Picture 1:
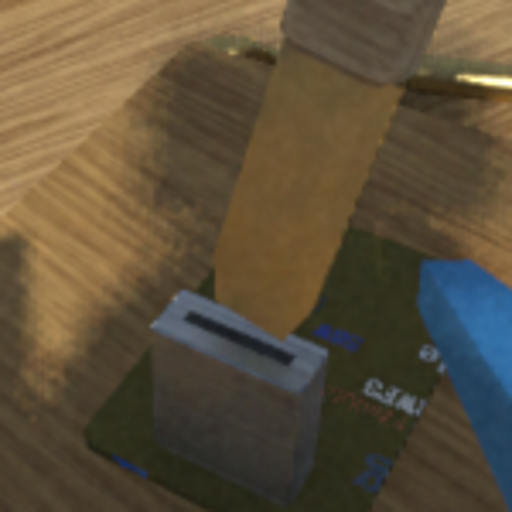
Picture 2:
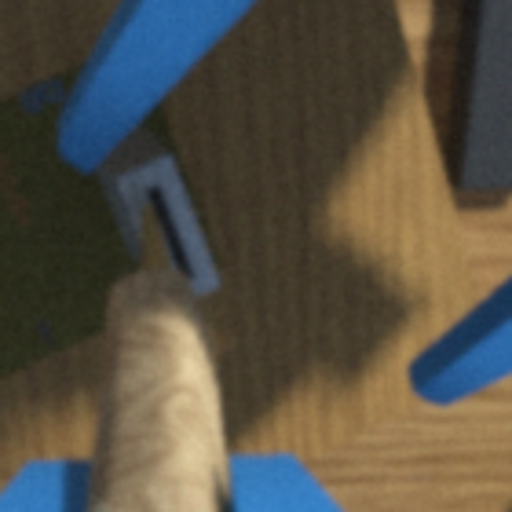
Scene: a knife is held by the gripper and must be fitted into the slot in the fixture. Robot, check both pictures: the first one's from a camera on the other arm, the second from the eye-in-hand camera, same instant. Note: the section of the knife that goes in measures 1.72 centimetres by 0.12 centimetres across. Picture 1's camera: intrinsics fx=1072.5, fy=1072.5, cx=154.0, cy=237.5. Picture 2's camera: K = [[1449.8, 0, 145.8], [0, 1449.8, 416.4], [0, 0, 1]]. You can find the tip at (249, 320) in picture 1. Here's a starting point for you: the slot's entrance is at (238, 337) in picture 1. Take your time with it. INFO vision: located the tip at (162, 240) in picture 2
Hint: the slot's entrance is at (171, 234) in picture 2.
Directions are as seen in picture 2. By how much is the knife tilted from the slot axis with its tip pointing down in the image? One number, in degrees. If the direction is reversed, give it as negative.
4
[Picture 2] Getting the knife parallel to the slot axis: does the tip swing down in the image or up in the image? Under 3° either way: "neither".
Up
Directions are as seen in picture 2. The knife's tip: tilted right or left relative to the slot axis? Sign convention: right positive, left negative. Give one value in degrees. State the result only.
14
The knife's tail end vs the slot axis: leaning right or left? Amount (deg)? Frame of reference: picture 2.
14° left
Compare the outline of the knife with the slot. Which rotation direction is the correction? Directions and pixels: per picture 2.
Counterclockwise
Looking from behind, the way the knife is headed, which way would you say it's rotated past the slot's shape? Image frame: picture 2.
Clockwise.
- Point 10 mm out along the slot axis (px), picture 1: (240, 292)
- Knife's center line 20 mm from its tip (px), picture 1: (286, 216)
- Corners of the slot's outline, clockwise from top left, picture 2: (145, 189), (158, 183), (195, 277), (182, 283)
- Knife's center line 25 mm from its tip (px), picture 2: (162, 283)
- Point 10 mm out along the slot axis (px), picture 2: (186, 253)
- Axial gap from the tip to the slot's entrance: 2.4 mm
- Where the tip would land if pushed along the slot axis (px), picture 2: (158, 236)
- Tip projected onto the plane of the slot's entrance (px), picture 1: (248, 330)
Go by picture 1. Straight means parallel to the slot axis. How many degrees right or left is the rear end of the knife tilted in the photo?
13° right.
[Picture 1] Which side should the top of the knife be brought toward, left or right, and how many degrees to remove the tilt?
Left, 13°
